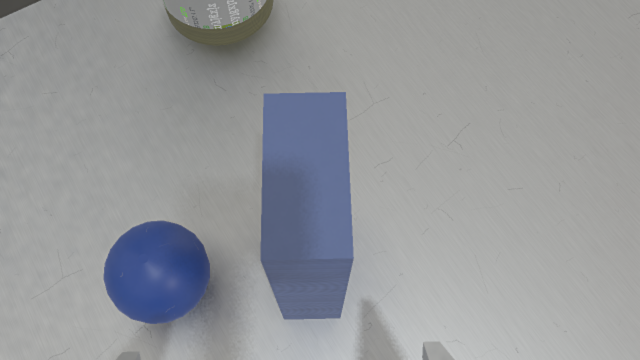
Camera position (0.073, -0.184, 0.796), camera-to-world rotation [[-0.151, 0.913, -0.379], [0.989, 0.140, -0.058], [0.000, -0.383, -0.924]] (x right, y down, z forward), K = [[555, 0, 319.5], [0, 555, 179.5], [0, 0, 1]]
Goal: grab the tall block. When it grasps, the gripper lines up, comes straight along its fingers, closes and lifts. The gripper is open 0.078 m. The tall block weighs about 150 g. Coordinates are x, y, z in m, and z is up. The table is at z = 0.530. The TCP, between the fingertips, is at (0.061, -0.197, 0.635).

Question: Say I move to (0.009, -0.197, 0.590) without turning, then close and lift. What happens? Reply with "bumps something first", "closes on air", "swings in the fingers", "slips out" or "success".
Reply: success
